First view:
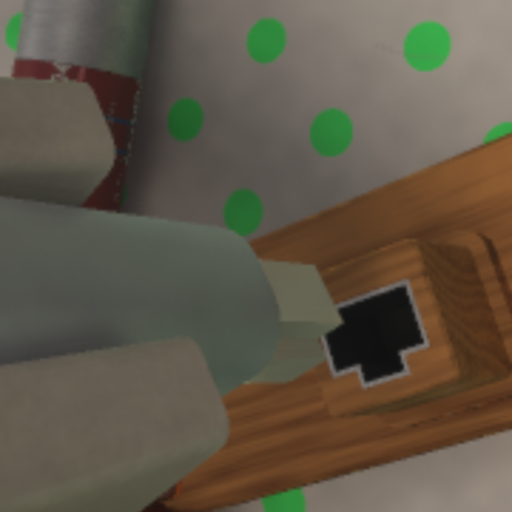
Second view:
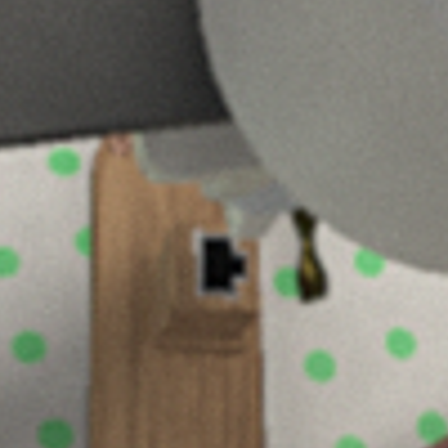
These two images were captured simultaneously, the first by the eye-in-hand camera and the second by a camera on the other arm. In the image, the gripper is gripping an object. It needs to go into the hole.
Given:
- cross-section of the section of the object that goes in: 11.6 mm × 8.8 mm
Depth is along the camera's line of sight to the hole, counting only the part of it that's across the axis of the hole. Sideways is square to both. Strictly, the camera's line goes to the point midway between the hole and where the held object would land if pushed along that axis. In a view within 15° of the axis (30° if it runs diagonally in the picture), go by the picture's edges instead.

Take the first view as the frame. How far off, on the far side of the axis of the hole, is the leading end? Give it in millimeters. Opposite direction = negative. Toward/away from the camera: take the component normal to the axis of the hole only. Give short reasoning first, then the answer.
The first view: leading end at [286, 321], hole at [370, 329]
The second view: leading end at [241, 210], hole at [216, 264]
Let g be the gap along the axis, d the offset away from the first view's camera, and s the offset downward in the first view
s ≈ -0.7 mm
In the first view it looks 8.4 mm out along the axis: 0.45 g + 0.89 d = 8.4
In the second view it looks 10.3 mm out along the axis: 0.46 g - 0.87 d + 0.16 s = 10.3
Solving: g = 20.7 mm, d = -1.0 mm
Answer: -1.0

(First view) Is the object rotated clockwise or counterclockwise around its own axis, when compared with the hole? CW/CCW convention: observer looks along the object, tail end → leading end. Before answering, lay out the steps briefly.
Across its leading end, its midline runs from [269, 284] to [305, 360]
Matched to the hole, that would run from [275, 280] to [298, 363]
So it's rolled about 11° counterclockwise
Answer: Counterclockwise

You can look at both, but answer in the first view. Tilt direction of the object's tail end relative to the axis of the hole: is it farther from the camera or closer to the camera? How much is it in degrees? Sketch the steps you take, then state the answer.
Leading end at [286, 321]
30 mm back along its center line: [101, 314]
If it were straight, that would be at [102, 318]
The difference has a component of 1.4 px farther from the camera
At about 9.16 px/mm, that's 1.4 / 9.16 = 0.2 mm
Its tail end leans asin(0.2 / 30) = 0° that way
Answer: 0 deg
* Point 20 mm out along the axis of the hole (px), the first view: [281, 328]
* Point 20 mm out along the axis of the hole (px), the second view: [242, 218]
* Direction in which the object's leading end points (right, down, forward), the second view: [0.01, 0.47, 0.88]
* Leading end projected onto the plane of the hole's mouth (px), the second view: [215, 258]
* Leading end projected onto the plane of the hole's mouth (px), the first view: [378, 323]
